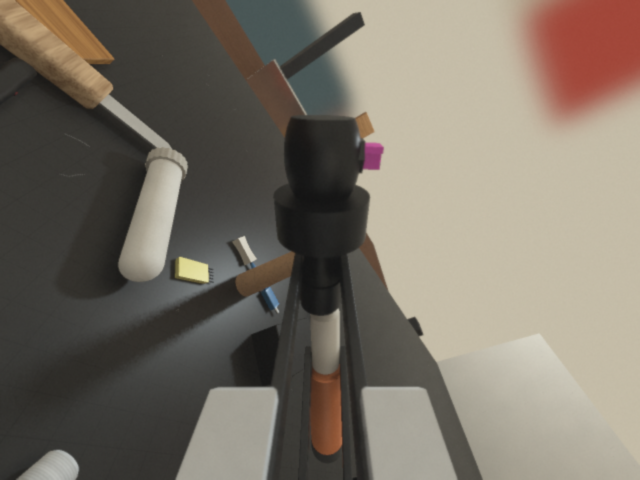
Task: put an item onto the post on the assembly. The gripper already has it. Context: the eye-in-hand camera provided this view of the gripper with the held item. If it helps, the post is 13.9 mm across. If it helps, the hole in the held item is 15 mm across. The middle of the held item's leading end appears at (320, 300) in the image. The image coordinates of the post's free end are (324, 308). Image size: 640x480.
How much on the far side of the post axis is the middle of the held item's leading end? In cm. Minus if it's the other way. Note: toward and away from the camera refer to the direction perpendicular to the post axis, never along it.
-0.1

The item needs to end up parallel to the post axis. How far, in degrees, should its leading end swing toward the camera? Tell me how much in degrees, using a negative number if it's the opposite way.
10

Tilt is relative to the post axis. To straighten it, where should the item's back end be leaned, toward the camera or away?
It should be leaned away from the camera.
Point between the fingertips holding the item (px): (321, 251)
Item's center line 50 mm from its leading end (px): (322, 197)
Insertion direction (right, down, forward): [0.01, 0.94, 0.34]
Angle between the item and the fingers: 90°
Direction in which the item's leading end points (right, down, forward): [-0.03, 0.87, 0.49]
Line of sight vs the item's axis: 45°
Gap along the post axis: 0.5 cm
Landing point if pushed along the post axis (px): (320, 310)
